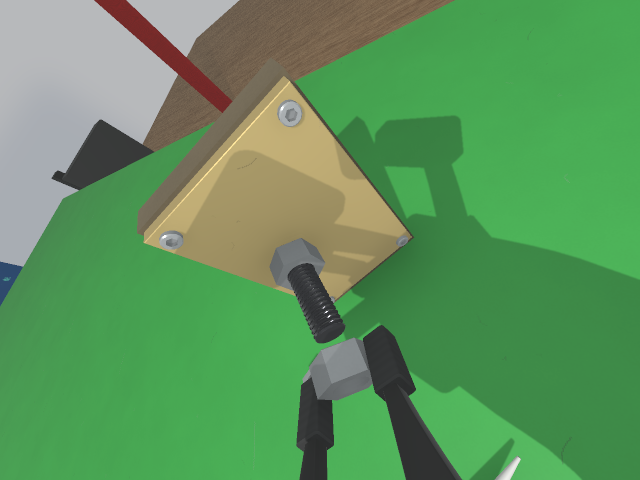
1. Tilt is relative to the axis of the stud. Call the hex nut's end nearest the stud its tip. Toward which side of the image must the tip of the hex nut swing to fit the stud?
Left

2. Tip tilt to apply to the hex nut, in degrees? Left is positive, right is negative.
+6°

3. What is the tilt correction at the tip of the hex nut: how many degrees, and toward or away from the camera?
3° toward the camera

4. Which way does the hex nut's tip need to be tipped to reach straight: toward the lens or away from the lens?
Toward the lens, by 3°.

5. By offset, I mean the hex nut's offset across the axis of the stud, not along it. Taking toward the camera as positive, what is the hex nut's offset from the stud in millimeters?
-2.3 mm

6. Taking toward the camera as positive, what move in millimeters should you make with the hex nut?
2.3 mm

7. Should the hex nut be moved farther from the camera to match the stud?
No
